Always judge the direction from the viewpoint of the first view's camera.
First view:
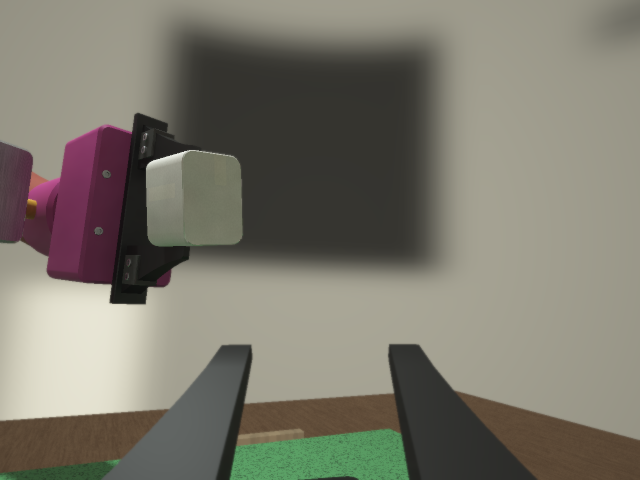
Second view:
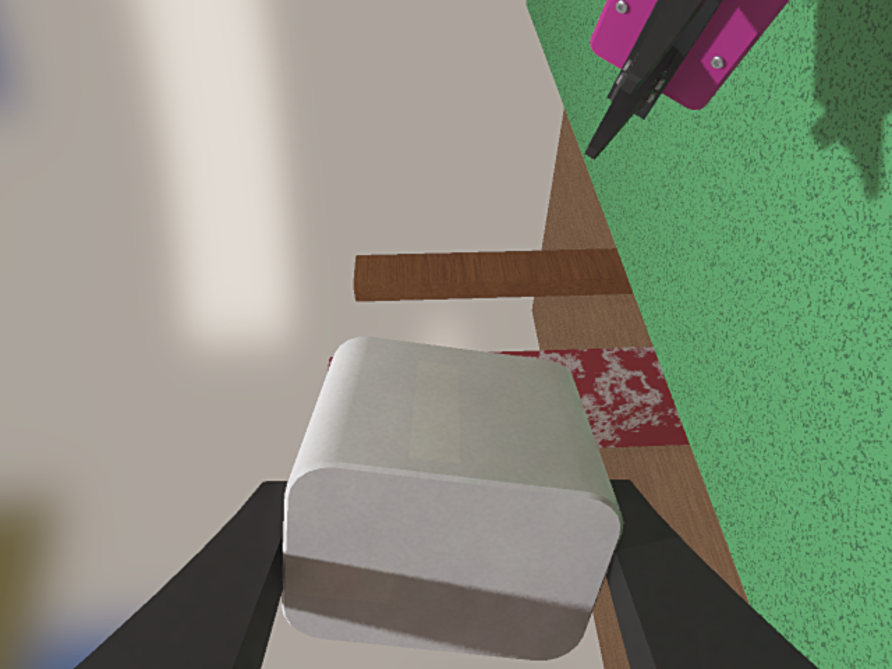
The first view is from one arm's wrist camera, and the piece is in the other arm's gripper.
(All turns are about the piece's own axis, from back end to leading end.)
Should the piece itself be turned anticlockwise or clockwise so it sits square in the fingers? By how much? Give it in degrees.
Clockwise, 9°
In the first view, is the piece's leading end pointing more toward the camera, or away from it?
Toward
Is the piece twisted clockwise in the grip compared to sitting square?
No
